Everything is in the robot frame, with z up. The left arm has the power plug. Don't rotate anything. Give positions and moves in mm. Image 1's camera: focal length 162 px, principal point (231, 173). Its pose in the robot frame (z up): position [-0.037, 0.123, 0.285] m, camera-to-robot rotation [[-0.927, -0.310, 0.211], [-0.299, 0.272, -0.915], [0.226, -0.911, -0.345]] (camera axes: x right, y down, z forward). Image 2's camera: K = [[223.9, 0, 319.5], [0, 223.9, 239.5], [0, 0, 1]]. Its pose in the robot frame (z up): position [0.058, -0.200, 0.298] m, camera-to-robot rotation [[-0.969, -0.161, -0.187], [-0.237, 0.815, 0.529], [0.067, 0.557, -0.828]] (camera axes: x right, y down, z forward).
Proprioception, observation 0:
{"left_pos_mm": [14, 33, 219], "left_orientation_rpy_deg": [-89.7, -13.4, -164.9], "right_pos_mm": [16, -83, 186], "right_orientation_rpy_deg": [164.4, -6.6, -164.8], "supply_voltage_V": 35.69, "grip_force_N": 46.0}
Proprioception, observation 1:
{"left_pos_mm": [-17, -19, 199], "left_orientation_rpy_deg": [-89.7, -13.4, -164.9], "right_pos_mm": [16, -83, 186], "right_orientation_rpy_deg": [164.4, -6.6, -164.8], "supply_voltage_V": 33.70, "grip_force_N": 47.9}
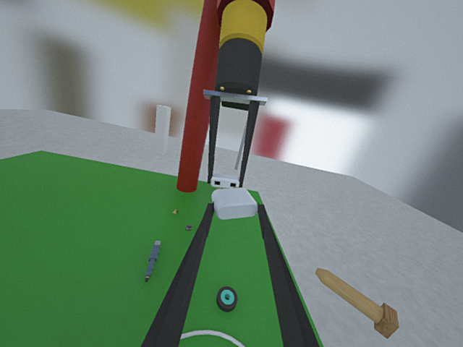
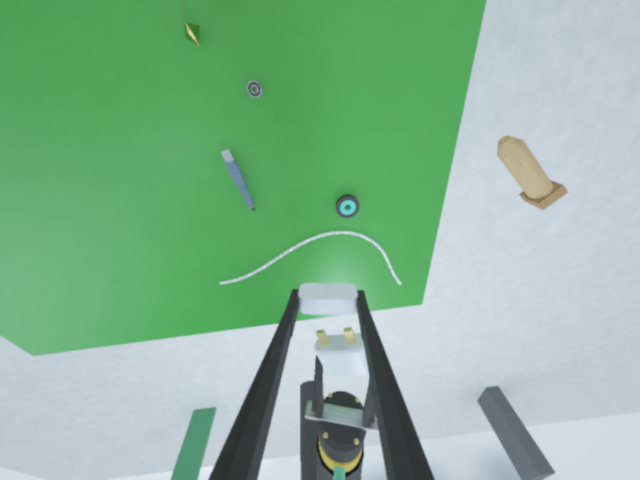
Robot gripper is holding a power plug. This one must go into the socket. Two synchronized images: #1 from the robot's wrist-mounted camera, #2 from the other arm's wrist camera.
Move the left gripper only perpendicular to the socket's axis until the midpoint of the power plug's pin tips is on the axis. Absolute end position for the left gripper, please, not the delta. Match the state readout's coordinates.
[-14, -18, 195]

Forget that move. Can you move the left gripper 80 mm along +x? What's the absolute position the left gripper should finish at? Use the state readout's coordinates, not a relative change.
[63, -19, 199]

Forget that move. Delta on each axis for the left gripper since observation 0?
[-31, -52, -20]

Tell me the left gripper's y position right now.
-19
